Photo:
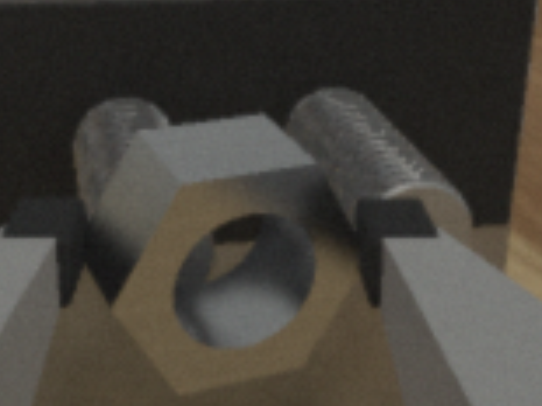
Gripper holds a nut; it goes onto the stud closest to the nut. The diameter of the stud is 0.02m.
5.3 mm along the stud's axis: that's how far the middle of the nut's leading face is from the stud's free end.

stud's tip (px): (153, 258)
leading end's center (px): (199, 224)
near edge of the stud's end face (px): (136, 205)
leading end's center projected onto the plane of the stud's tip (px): (193, 210)

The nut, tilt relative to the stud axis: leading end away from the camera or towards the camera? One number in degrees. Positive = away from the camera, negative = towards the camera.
-8.5

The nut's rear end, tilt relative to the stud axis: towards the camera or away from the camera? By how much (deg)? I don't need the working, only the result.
away, 8.5 degrees

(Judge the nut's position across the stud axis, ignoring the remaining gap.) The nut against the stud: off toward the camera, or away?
toward the camera

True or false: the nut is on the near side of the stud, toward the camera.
True

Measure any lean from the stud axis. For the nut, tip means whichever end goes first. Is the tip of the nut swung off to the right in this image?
No.

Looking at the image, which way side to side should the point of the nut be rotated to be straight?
Right
